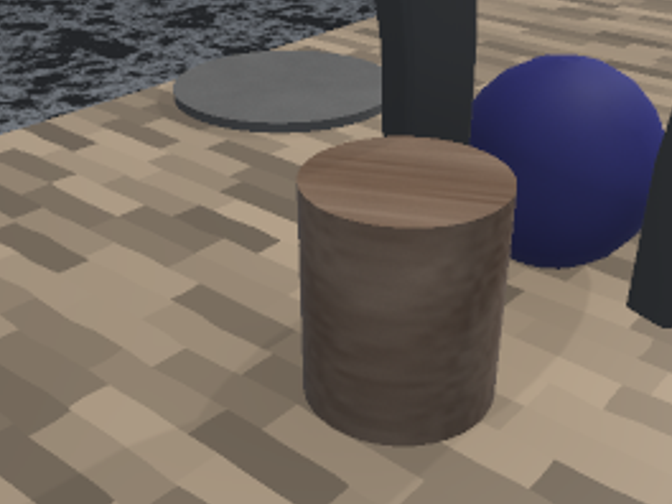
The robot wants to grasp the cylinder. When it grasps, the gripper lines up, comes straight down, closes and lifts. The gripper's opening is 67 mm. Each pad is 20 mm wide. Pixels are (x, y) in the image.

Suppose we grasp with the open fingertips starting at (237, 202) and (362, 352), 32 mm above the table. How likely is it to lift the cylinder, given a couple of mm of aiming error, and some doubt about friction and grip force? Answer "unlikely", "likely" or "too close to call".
too close to call
